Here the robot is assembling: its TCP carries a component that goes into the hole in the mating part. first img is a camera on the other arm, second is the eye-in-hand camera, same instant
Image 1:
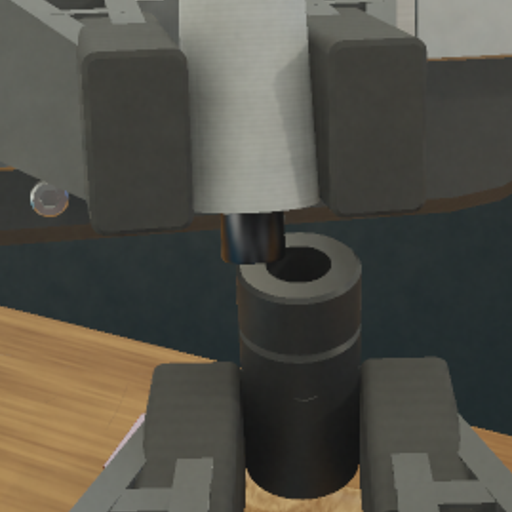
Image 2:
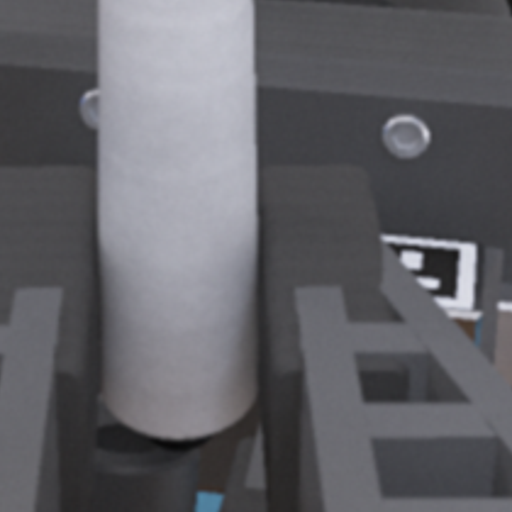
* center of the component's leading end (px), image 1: (254, 258)
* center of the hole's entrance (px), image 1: (298, 264)
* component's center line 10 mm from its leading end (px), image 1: (248, 146)
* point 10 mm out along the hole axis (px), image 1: (296, 167)
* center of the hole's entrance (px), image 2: (126, 438)
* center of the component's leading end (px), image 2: (179, 425)
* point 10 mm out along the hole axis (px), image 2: (132, 311)
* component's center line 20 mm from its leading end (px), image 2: (177, 220)
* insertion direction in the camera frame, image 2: [-0.05, 0.99, 0.14]
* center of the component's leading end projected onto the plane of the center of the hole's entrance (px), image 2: (178, 440)
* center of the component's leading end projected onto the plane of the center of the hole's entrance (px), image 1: (254, 270)
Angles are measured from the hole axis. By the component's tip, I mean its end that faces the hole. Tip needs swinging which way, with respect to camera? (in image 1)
Away from the camera.
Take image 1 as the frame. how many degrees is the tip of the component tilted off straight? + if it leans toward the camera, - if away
+24.0°
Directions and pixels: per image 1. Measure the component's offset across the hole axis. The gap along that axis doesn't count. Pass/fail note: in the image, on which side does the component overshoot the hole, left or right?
Left
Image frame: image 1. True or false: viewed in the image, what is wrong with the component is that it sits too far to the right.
False
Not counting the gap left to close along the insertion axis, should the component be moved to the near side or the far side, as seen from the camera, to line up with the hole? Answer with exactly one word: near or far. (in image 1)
far
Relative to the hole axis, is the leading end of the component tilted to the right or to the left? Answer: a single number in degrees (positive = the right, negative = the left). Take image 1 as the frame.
0.9
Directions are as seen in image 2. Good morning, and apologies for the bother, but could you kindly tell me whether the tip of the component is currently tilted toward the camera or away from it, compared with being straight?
Away
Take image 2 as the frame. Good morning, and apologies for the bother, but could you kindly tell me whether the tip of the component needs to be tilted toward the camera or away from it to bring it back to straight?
Toward
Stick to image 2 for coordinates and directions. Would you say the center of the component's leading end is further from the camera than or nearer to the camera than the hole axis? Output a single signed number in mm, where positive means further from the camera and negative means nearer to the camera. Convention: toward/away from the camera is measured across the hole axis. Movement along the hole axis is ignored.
0
